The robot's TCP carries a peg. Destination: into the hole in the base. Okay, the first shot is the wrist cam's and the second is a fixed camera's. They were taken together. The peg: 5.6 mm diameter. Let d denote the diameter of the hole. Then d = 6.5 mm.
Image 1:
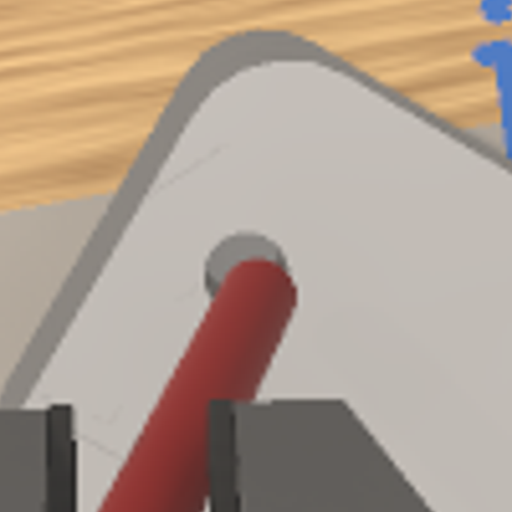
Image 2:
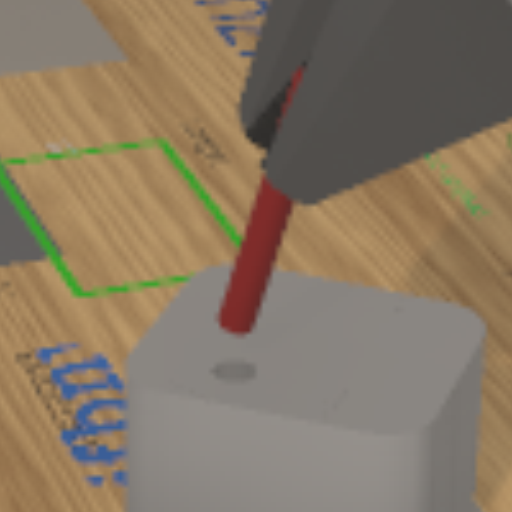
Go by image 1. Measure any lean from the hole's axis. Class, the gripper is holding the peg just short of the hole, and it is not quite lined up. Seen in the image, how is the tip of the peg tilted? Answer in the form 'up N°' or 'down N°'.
up 10°
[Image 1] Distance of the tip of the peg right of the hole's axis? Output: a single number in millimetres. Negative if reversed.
+0.6
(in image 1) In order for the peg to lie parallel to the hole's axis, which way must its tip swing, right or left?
left
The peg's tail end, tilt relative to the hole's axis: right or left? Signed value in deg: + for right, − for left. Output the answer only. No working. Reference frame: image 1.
-13
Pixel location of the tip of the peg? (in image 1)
(259, 294)
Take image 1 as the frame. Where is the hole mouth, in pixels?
(246, 274)
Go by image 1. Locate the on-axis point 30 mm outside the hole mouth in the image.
(268, 356)
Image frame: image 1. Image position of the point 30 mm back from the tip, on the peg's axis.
(174, 465)
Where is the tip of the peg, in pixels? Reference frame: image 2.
(235, 323)
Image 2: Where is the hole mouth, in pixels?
(235, 371)
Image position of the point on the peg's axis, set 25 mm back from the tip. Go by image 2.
(276, 197)
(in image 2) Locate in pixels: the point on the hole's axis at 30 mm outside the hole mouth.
(238, 195)
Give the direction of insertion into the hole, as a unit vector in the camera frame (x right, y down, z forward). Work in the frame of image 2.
[-0.10, 0.86, 0.49]
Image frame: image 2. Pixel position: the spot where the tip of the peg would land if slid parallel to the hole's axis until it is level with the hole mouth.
(234, 369)
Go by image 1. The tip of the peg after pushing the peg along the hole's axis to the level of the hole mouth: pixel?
(254, 275)
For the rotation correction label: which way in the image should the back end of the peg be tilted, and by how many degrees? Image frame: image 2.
Left, 13°
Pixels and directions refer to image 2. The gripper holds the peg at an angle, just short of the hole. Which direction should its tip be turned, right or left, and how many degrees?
Right, 13 degrees
